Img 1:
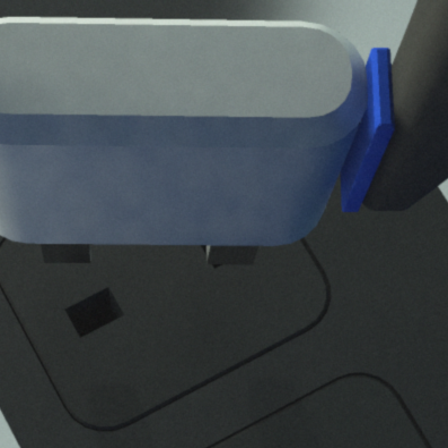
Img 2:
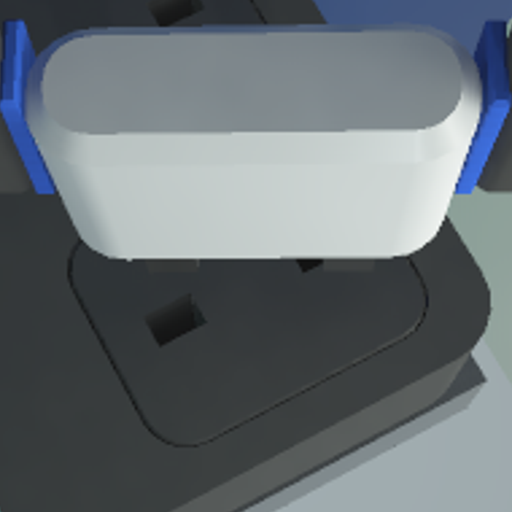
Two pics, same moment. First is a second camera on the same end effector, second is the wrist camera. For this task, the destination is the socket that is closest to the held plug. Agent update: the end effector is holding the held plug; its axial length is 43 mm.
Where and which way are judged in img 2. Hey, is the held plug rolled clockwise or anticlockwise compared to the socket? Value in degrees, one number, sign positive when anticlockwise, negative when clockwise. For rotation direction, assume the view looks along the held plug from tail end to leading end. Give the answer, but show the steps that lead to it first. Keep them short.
Across its leading end, its midline runs from (149, 259) to (372, 257)
Matched to the socket, that would run from (162, 309) to (357, 207)
So it's rolled about 28° clockwise
Answer: -28

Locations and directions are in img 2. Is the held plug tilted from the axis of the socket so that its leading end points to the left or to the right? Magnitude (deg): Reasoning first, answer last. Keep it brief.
Leading end at (260, 258)
30 mm back along its center line: (254, 150)
If it were straight, that would be at (261, 146)
The difference has a component of 7.0 px to the left
At about 9.92 px/mm, that's 7.0 / 9.92 = 0.7 mm
Its tail end leans asin(0.7 / 30) = 1° that way, so its leading end points to the right
Answer: 1 degree right
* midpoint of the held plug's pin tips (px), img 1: (148, 251)
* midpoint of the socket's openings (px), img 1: (161, 277)
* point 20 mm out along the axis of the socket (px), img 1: (162, 219)
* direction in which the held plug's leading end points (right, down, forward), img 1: [-0.02, 0.23, 0.97]
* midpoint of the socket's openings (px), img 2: (246, 282)
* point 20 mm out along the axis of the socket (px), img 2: (245, 222)
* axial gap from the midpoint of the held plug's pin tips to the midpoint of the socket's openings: 9.3 mm
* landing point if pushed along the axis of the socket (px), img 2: (260, 284)
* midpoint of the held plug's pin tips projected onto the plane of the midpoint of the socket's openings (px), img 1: (149, 276)
